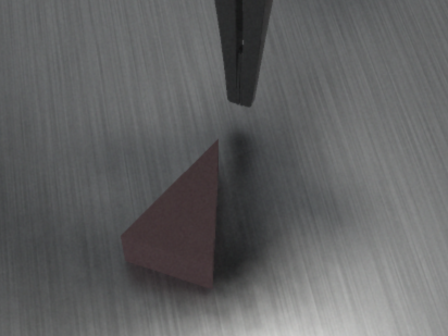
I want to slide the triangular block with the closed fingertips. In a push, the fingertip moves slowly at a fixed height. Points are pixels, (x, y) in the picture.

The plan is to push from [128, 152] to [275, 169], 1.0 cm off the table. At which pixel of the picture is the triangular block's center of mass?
[185, 224]

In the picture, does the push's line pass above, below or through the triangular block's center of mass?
Above it

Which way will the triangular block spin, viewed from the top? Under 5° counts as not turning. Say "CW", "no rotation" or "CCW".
CW
